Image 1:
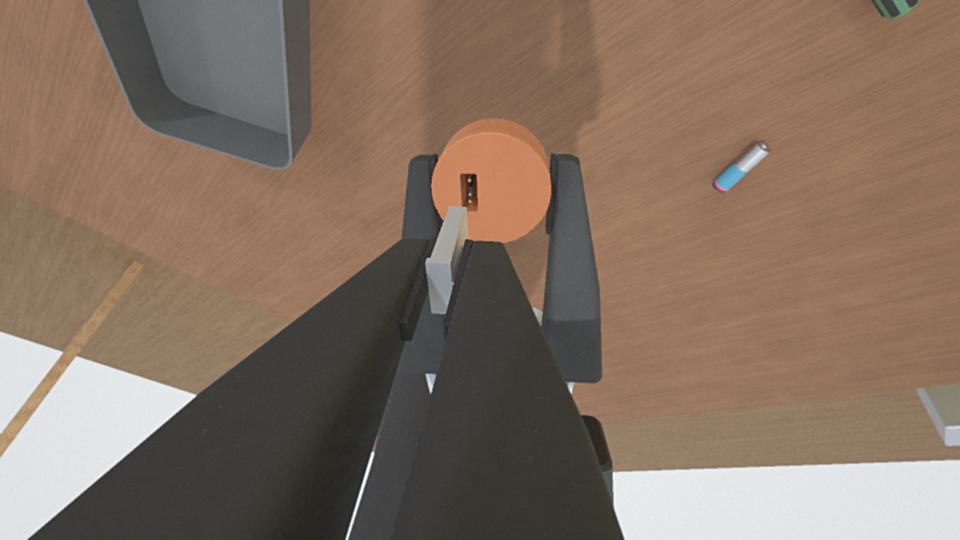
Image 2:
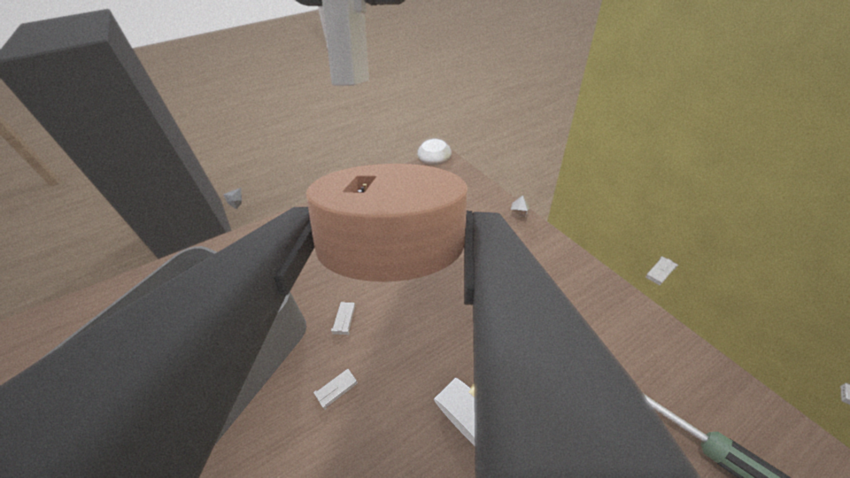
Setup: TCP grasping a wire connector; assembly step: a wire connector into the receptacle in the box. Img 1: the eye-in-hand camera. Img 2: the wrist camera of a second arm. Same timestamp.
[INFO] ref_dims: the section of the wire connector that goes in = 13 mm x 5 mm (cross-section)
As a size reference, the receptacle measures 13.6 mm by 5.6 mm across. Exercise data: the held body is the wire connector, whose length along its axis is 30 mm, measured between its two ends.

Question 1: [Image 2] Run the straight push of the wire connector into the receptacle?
Yes. It's lined up and straight, so slide it straight in.
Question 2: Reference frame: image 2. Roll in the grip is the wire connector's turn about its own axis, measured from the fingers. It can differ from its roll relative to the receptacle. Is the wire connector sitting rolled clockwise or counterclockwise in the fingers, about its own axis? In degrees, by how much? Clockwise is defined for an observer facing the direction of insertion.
0.0°
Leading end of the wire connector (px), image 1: (459, 226)
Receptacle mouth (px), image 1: (469, 193)
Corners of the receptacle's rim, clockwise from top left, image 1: (459, 173), (477, 173), (478, 211), (461, 211)
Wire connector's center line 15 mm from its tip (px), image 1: (450, 255)
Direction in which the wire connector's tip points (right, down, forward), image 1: [0.11, -0.57, 0.81]
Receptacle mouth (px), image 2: (360, 183)
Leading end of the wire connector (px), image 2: (351, 83)
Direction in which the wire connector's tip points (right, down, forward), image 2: [0.01, 0.89, 0.46]
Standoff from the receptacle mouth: 23.2 mm
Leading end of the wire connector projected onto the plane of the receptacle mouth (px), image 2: (360, 183)
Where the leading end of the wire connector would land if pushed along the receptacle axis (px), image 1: (469, 193)
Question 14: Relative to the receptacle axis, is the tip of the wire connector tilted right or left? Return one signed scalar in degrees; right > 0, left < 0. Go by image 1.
0.0
